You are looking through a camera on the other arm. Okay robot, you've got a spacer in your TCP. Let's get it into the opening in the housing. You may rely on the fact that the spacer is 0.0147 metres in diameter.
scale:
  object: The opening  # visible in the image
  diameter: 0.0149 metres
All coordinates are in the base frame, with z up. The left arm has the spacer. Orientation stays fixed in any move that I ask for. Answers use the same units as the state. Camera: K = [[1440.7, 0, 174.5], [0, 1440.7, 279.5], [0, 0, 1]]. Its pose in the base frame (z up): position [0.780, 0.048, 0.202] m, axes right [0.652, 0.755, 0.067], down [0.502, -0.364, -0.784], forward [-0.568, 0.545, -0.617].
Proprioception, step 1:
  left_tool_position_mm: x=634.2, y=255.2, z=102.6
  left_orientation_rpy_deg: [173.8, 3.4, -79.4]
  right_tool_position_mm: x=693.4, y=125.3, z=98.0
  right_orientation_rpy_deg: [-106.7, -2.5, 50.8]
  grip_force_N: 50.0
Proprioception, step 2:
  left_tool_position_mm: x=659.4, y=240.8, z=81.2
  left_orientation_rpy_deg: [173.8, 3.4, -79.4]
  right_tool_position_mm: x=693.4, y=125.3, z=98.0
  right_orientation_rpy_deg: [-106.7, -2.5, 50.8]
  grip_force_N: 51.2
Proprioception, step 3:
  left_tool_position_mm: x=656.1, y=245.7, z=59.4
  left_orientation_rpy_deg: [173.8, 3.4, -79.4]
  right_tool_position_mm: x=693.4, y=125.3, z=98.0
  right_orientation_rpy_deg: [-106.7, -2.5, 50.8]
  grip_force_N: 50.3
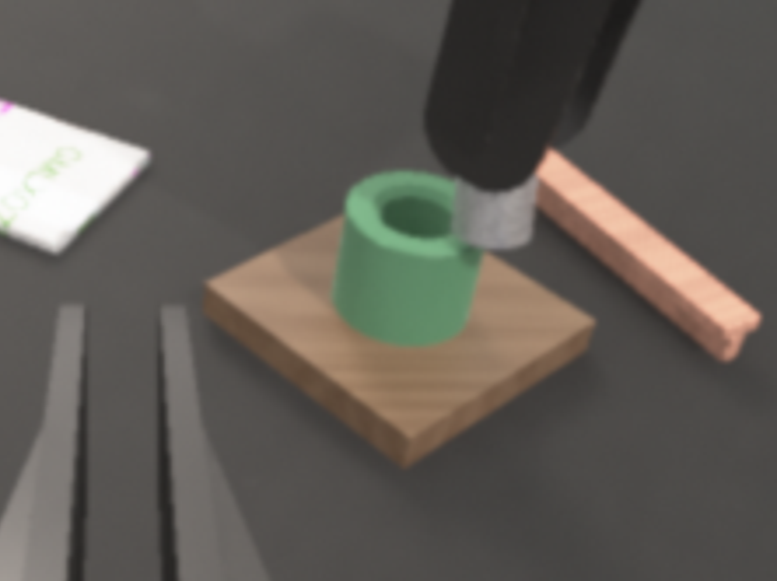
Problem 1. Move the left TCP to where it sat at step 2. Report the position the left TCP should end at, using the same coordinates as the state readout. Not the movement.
x=659.4, y=240.8, z=81.2
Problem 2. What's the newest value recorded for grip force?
50.3 N
